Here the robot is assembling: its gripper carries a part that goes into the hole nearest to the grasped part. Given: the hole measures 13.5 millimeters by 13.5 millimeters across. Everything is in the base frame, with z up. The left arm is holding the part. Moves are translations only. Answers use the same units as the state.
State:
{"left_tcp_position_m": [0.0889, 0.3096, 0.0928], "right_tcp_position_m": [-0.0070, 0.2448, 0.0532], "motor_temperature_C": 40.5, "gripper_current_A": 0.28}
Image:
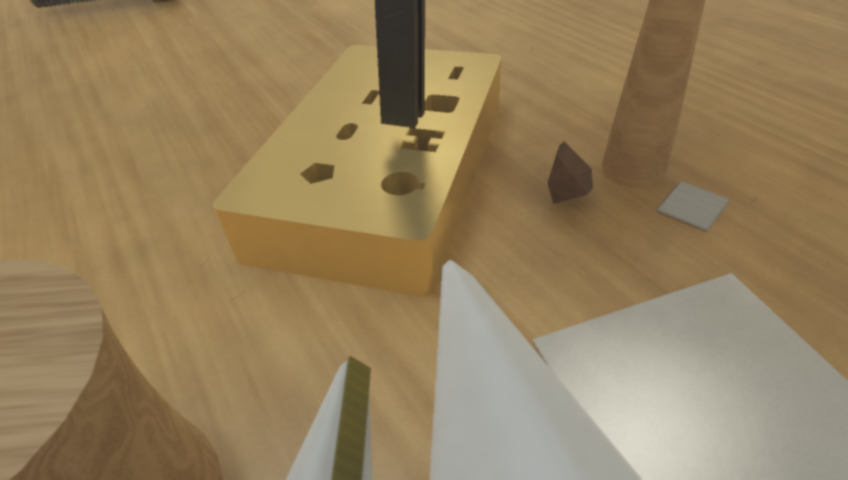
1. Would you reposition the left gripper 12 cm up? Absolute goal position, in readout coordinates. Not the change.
[0.0889, 0.3096, 0.2128]

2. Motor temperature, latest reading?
40.5 C

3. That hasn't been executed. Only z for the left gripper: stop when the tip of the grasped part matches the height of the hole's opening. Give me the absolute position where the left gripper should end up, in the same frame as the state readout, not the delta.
[0.0889, 0.3096, 0.0850]
